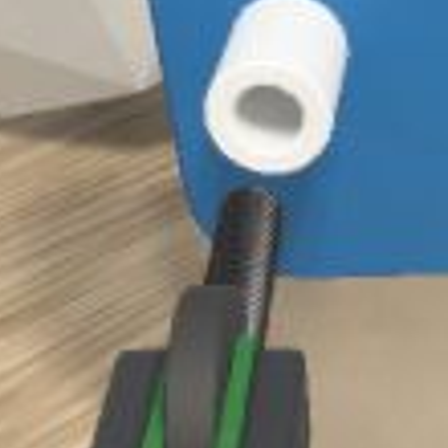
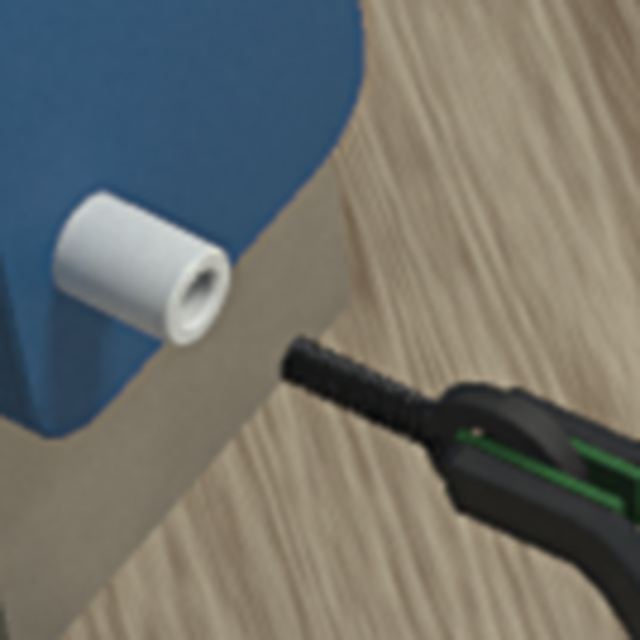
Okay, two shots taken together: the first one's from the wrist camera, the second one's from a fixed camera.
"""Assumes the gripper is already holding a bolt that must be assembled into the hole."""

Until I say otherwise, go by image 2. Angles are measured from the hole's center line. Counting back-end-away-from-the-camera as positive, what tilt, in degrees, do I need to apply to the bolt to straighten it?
-3 degrees
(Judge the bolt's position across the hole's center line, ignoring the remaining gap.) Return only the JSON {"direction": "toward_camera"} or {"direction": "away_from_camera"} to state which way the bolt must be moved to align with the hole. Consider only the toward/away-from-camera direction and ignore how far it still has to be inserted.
{"direction": "toward_camera"}
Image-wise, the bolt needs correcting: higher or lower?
Higher
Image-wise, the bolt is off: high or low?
Low
